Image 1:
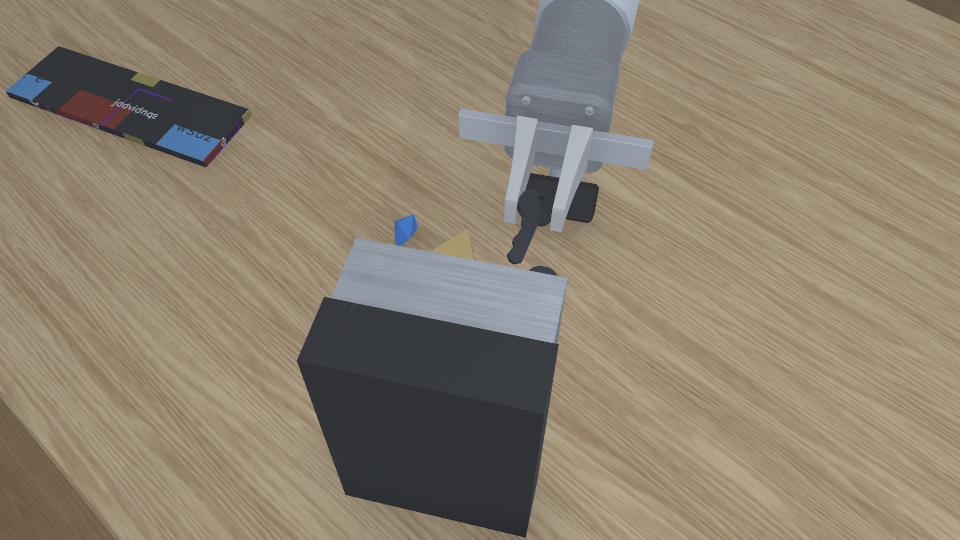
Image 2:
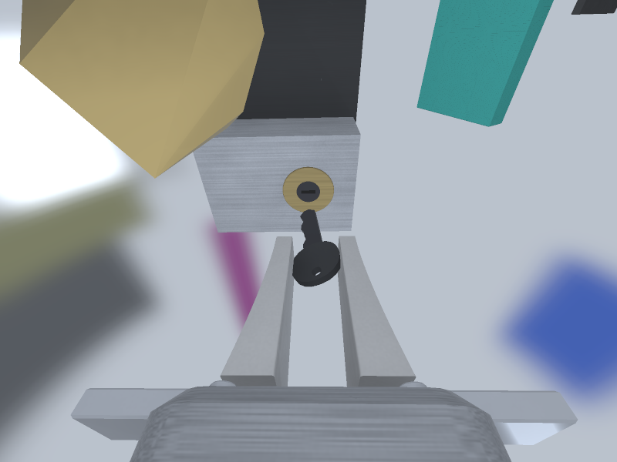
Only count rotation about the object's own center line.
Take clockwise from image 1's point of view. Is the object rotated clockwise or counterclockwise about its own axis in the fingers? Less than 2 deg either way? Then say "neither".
clockwise
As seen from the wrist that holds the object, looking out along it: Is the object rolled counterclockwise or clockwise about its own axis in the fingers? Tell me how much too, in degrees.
counterclockwise, 23 deg
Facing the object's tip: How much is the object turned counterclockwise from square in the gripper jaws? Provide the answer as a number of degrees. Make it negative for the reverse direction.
-23
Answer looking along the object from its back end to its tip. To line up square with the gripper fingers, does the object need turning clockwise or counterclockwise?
clockwise
